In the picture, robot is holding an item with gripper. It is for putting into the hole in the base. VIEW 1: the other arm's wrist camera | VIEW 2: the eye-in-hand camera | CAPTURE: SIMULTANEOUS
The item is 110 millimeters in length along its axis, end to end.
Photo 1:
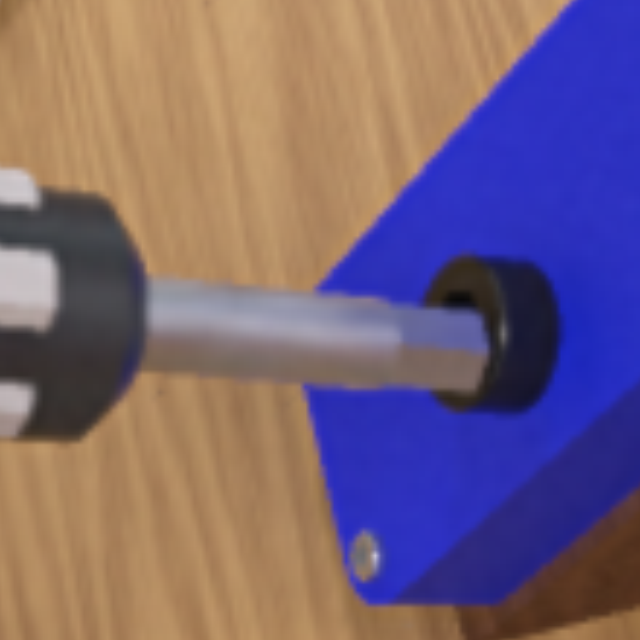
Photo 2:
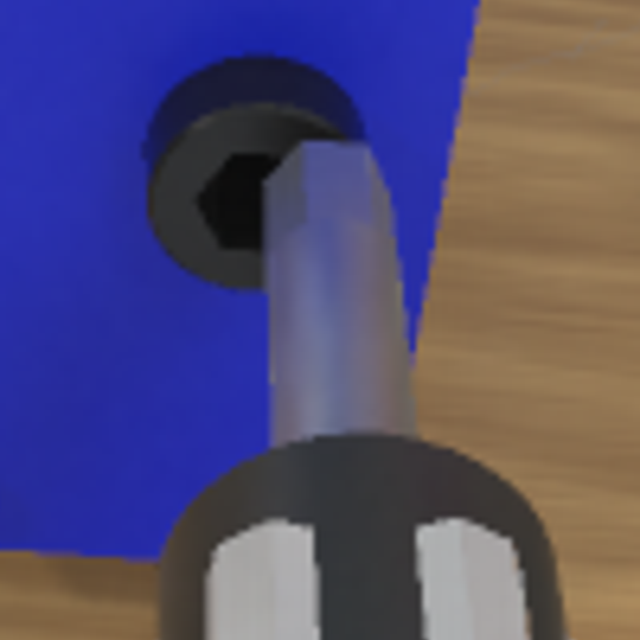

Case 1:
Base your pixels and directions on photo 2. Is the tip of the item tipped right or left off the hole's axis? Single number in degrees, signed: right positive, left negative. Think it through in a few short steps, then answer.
Tip at [326, 184]
30 mm back along its center line: [348, 481]
If it were straight, that would be at [361, 481]
The difference has a component of 12.5 px left
At about 18.19 px/mm, that's 12.5 / 18.19 = 0.7 mm
Its tail end leans asin(0.7 / 30) = 1° that way, so its tip points right
Final answer: 1

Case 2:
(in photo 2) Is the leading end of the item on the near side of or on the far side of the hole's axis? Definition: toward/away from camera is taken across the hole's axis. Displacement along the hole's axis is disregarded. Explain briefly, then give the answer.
Photo 2: tip at [326, 184], hole at [259, 203]
Photo 1: tip at [469, 352], hole at [457, 332]
Let g be the gap along the axis, d the offset away from photo 2's camera, and s the offset to the right in photo 2
s ≈ 4.5 mm
In photo 2 it looks -0.9 mm out along the axis: 0.55 g + 0.83 d - 0.02 s = -0.9
In photo 1 it looks -1.3 mm out along the axis: 0.83 g + 0.39 d - 0.39 s = -1.3
Solving: g = 1.5 mm, d = -1.9 mm
Final answer: Near side

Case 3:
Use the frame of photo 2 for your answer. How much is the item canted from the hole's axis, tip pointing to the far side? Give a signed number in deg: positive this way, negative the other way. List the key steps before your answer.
If it were straight, the item would be seen about 33° from end-on
It's seen about 33° from end-on
Its tail end leans 33 - 33 = 0°
Final answer: 0
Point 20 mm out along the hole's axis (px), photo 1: [270, 318]
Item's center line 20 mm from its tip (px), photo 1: [277, 335]
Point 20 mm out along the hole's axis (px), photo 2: [273, 390]
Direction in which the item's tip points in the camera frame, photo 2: [0.04, -0.54, 0.84]
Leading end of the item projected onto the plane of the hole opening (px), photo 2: [325, 171]
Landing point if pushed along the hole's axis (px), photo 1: [483, 353]
